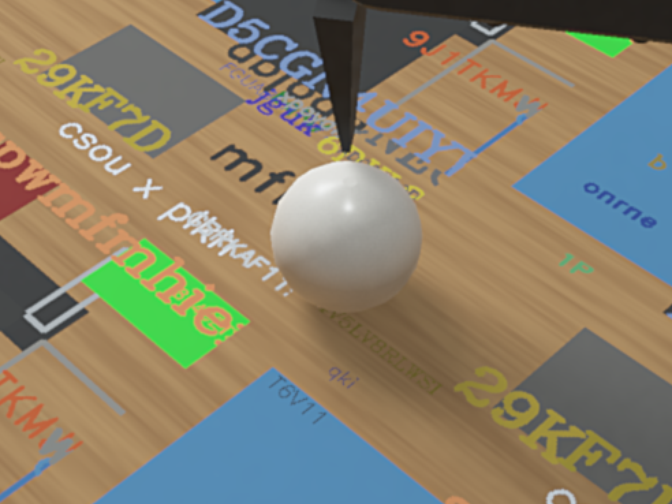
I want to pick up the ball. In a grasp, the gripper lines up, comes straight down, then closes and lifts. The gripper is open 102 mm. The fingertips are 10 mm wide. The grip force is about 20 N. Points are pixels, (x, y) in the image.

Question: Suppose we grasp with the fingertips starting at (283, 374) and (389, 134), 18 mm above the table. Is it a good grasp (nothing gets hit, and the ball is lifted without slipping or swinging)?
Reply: Yes
